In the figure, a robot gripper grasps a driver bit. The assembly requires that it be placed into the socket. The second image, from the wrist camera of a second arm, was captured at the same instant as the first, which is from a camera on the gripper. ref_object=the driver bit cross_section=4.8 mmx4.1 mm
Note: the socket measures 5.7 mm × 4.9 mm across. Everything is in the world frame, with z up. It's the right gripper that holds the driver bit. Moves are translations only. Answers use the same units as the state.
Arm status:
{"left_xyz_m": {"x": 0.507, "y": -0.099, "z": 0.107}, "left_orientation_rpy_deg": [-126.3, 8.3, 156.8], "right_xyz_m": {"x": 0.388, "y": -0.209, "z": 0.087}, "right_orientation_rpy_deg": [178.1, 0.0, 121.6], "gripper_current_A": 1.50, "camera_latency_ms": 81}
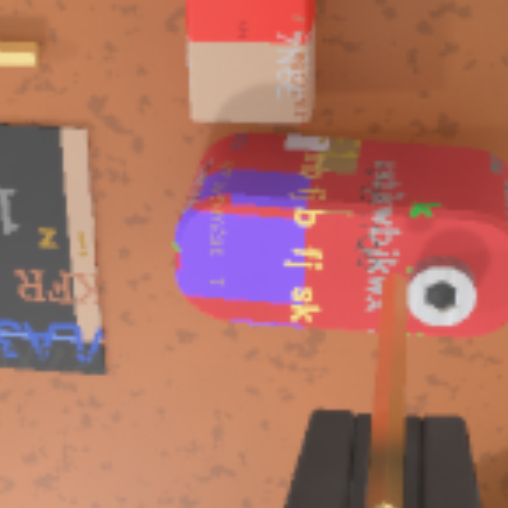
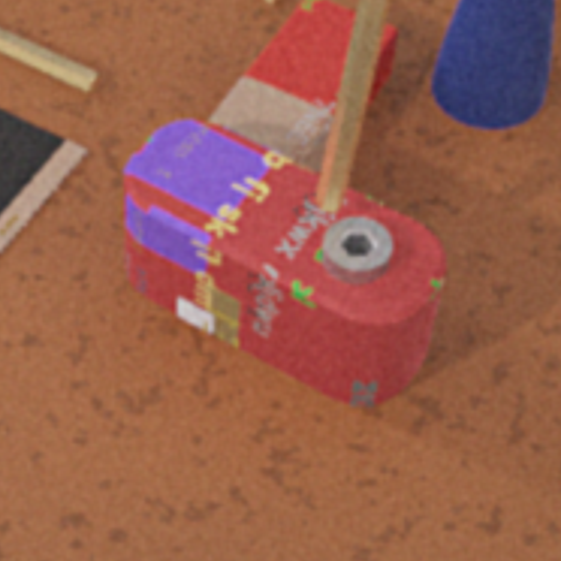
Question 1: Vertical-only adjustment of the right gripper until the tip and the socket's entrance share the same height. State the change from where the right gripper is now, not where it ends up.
{"x": 0.000, "y": 0.000, "z": -0.002}
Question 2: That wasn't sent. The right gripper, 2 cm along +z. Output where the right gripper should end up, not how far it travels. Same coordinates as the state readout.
{"x": 0.388, "y": -0.209, "z": 0.107}
